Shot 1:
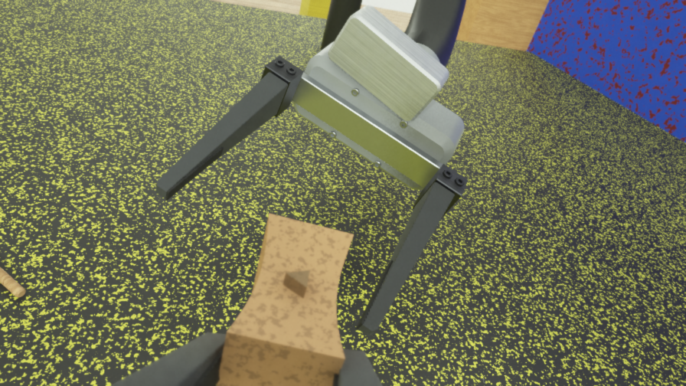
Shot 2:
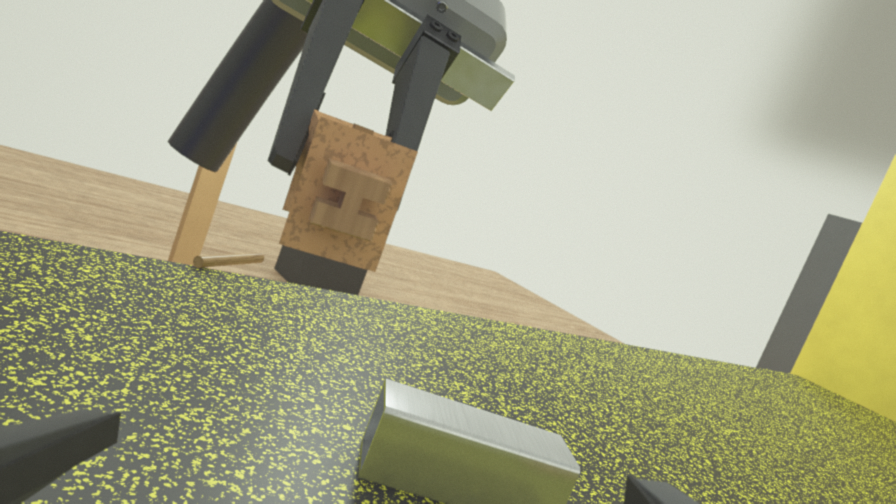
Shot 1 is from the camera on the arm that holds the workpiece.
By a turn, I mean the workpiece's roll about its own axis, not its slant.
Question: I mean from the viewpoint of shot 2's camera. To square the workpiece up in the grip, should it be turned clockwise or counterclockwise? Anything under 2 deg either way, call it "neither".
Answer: clockwise

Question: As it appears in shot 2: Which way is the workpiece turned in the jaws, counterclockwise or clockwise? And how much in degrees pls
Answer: counterclockwise, 9 deg

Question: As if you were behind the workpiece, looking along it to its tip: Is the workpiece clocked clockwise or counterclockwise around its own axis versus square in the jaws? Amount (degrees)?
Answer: clockwise, 9 deg
